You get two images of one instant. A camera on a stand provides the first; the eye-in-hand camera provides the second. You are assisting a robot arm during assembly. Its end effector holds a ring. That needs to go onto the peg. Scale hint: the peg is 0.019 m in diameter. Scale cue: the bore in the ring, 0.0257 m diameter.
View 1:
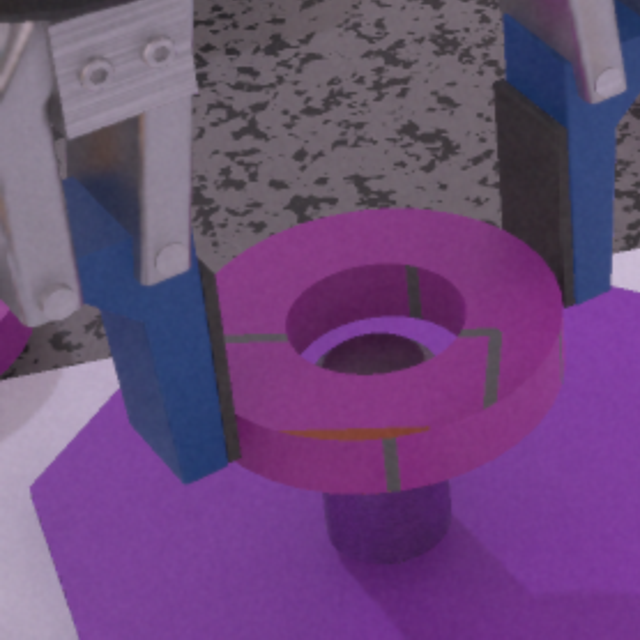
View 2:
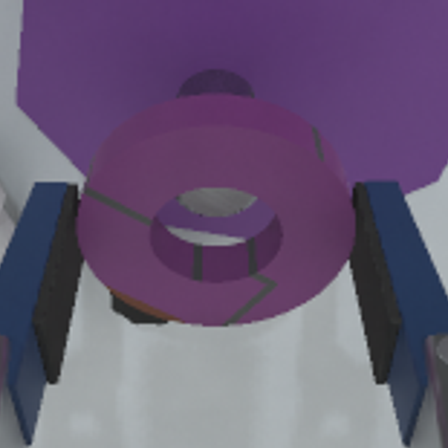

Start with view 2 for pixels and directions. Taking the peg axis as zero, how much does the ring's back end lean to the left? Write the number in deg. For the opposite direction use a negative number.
0

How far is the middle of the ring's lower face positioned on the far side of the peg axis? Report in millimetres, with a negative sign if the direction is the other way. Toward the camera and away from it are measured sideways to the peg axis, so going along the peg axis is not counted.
+3

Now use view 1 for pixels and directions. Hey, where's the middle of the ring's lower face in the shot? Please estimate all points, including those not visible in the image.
[381, 371]

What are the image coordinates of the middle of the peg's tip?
[373, 364]

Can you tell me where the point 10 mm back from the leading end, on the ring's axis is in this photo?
[376, 318]

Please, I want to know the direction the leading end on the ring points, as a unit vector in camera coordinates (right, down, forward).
[-0.05, 0.83, 0.55]

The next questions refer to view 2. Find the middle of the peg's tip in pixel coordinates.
[216, 189]

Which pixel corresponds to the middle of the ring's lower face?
[215, 201]

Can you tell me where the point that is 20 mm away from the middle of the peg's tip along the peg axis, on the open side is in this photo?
[216, 264]

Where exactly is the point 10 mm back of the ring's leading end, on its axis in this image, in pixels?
[215, 237]

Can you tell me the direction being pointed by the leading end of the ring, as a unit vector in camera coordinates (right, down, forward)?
[0.01, -0.57, 0.82]

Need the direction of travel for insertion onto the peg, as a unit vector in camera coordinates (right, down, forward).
[0.01, -0.57, 0.82]

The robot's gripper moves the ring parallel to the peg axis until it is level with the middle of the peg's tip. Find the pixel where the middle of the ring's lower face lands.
[215, 199]

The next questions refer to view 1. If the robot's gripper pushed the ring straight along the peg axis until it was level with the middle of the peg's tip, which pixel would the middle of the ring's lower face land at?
[382, 374]
